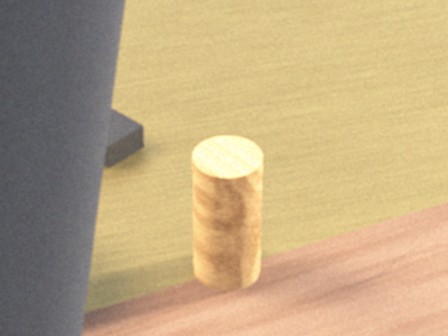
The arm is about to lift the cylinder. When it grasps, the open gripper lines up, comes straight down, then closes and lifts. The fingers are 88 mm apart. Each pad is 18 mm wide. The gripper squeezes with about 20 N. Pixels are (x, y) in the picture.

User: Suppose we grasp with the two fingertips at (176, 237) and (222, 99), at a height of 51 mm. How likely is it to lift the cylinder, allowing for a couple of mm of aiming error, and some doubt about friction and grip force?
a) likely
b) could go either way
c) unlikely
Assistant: a
